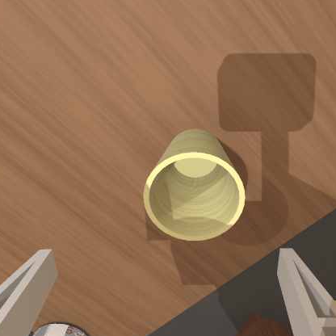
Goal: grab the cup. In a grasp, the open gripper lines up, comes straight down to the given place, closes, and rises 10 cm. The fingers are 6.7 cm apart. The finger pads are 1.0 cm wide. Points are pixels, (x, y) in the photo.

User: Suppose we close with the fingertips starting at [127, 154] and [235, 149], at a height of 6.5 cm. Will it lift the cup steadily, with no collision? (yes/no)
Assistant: no
